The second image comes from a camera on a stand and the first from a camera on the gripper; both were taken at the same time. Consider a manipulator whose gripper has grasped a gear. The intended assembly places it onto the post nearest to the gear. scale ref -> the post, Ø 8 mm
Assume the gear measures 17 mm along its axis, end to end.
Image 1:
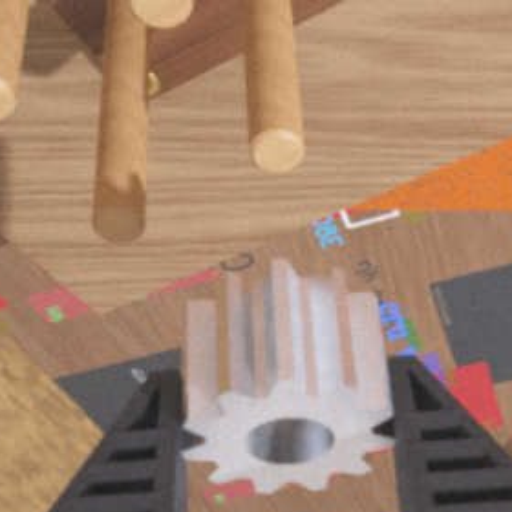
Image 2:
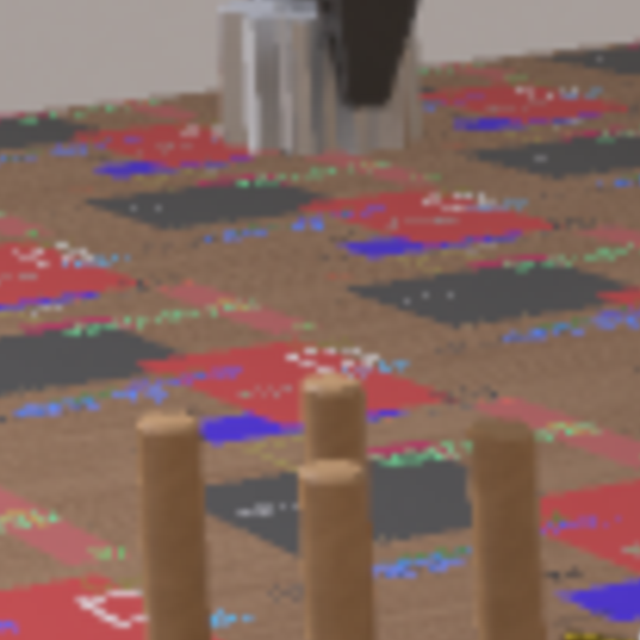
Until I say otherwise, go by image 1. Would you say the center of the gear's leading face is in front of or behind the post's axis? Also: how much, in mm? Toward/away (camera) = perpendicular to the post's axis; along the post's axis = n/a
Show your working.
Image 1: leading end at (281, 326), post at (277, 155)
Image 2: leading end at (320, 138), post at (332, 380)
Let g be the gap along the axis, d the offset away from image 1's camera, and s the offset to the right in image 1
s ≈ -0.9 mm
In image 1 it looks 20.9 mm out along the axis: 0.67 g + 0.74 d = 20.9
In image 2 it looks 30.1 mm out along the axis: 0.97 g + 0.07 d + 0.24 s = 30.1
Solving: g = 31.3 mm, d = -0.1 mm
=> 0.1 mm in front
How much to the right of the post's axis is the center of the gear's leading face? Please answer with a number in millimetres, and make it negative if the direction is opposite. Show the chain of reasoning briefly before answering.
Leading end at (281, 326), post at (277, 155)
Gap along the axis ≈ 31.3 mm
Pushed straight on, it lands at (270, 154)
Its miss has a component of 6.5 px to the left
Scale that way ≈ 6.98 px/mm
Offset = 6.5 / 6.98 = 0.9 mm
=> -0.9
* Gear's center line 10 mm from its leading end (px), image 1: (286, 392)
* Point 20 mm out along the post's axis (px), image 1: (284, 260)
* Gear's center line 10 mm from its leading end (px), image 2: (317, 60)
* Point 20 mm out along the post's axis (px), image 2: (325, 224)
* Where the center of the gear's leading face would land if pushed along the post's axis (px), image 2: (332, 382)
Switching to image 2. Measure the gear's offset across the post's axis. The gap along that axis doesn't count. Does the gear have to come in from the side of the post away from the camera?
No
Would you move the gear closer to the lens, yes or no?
No
